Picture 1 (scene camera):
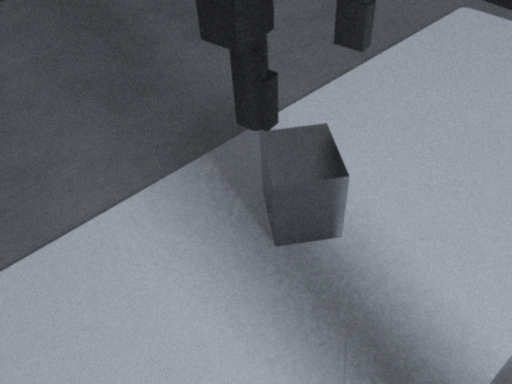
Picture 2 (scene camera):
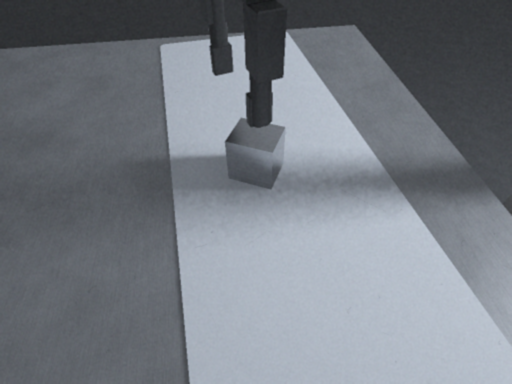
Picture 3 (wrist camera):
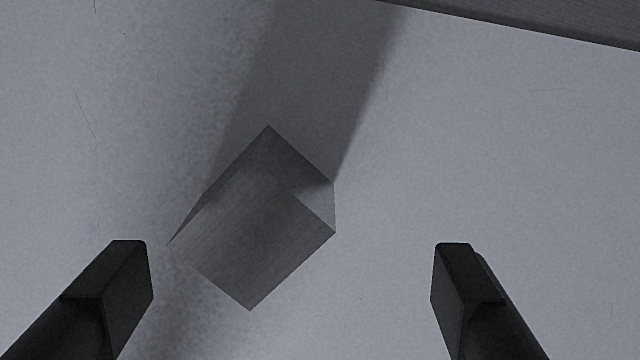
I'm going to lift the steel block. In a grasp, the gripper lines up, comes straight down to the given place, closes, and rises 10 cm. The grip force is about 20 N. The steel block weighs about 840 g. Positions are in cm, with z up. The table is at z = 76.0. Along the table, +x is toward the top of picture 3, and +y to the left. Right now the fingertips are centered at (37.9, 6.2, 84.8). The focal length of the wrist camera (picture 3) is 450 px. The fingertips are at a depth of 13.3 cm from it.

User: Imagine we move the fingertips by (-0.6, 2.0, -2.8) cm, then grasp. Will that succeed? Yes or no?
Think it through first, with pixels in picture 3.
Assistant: Open fingertips: (127, 243) and (358, 245)
Their height above the table: 6.0 cm
Way in: clear.
Between the pads: nothing. They close 0.8 cm short of it.
Answer: No

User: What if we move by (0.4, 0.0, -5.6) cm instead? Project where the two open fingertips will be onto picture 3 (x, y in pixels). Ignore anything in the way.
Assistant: (199, 190) and (402, 191)

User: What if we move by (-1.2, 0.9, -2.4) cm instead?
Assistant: (154, 263) and (389, 265)
